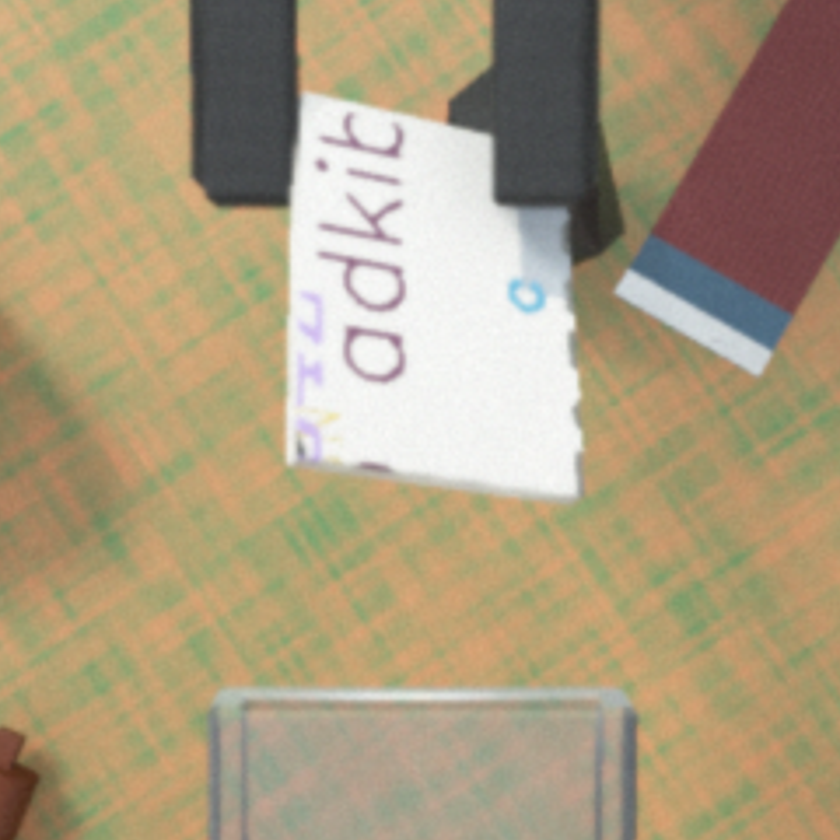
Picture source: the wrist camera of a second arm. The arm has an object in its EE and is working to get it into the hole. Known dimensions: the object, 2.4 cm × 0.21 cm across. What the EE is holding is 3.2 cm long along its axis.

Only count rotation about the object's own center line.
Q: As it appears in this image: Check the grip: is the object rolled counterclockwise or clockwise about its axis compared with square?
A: Clockwise

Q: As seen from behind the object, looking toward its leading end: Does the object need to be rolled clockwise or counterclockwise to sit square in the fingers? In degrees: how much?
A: 22° clockwise

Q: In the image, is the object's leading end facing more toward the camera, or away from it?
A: Toward
